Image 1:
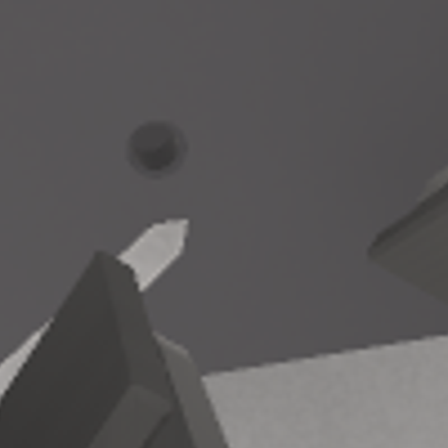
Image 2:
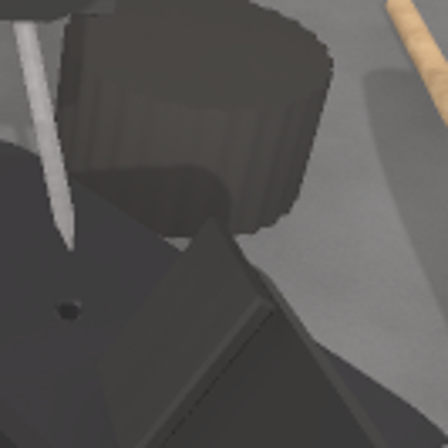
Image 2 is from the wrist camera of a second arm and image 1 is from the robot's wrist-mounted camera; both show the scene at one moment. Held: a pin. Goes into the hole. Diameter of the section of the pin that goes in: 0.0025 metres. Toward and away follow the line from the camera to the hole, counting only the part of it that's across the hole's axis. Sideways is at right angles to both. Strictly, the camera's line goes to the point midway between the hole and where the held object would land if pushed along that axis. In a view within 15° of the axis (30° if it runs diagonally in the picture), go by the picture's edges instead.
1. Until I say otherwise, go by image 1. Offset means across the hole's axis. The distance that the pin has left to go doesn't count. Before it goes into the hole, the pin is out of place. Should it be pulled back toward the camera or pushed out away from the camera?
Pulled back
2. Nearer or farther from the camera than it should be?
farther
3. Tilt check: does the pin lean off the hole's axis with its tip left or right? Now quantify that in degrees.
26 deg right
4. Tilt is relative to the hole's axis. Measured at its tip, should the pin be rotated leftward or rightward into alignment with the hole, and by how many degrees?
Leftward, 26°
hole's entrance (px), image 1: [156, 149]
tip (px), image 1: [184, 222]
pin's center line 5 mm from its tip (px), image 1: [157, 248]
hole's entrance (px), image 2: [69, 309]
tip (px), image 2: [70, 248]
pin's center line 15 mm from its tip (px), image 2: [47, 135]
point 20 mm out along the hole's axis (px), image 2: [85, 188]
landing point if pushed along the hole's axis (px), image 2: [61, 315]
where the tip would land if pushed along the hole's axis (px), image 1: [164, 171]
